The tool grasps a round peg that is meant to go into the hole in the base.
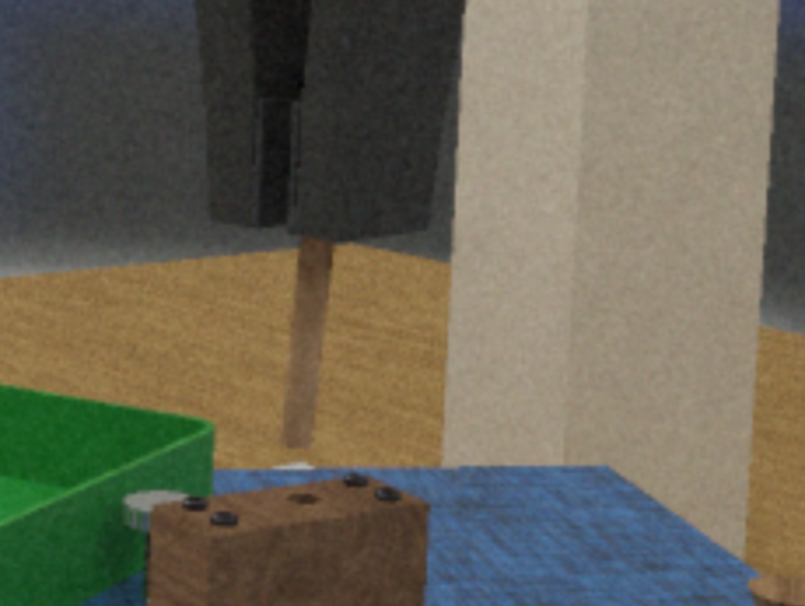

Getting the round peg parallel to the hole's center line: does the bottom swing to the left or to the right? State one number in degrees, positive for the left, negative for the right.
-4

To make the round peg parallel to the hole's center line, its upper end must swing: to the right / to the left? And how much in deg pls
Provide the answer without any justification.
Left, 4°

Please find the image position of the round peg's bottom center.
(294, 444)

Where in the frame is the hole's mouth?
(303, 498)

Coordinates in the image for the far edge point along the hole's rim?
(303, 493)

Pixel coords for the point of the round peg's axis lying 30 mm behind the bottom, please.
(314, 266)

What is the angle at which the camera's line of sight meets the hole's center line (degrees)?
73°

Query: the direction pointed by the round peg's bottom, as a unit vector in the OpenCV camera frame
[-0.10, 0.99, 0.10]

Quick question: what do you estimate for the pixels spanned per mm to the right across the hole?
6.0

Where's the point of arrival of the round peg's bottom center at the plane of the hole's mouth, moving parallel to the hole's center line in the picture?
(292, 502)

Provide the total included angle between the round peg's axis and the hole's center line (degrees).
4°
